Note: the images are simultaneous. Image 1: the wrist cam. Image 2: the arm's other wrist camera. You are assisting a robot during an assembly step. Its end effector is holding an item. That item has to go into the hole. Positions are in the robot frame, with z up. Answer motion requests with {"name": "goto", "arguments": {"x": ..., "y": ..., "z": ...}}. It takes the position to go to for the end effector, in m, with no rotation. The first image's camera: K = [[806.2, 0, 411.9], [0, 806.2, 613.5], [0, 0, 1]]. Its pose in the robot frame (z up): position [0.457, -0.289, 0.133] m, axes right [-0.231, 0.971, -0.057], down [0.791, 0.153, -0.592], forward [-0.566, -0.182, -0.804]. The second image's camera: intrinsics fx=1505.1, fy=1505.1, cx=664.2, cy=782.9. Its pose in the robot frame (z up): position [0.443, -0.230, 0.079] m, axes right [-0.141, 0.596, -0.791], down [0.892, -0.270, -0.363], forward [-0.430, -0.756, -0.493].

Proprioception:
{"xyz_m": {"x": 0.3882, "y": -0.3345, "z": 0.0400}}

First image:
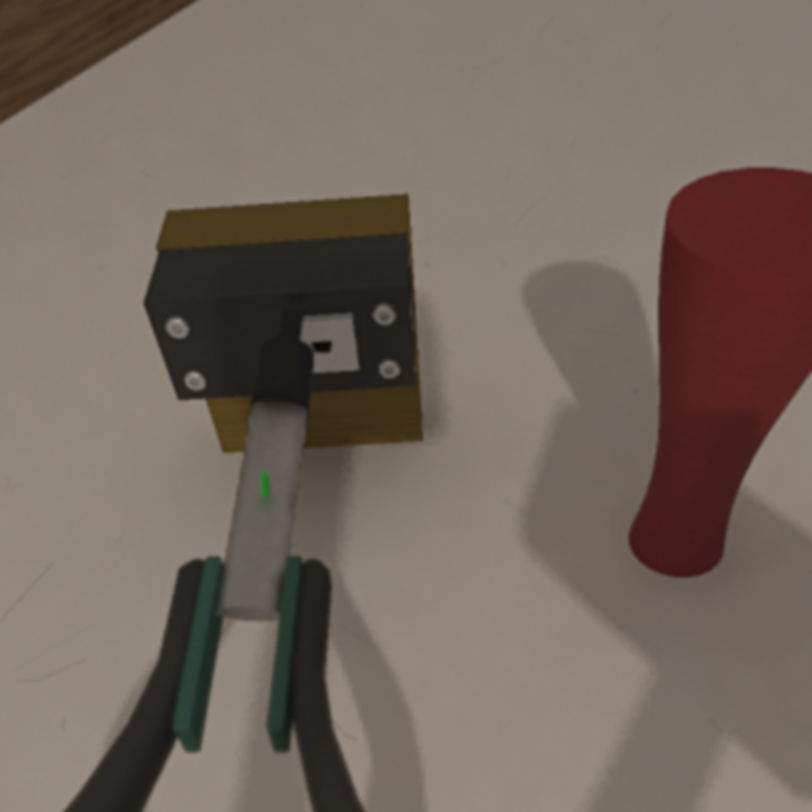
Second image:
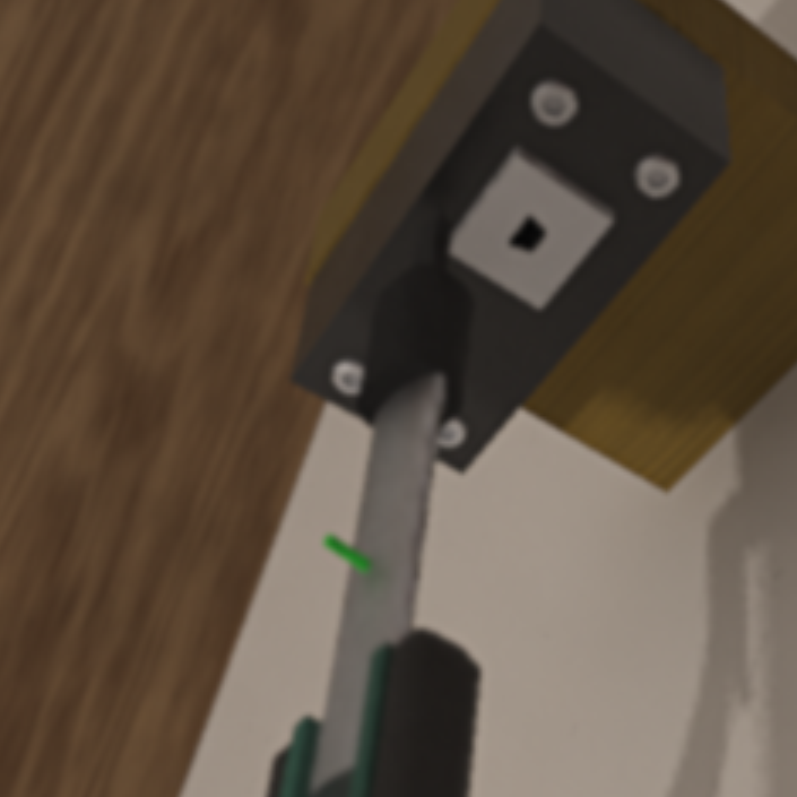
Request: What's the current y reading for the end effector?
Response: -0.3345 m
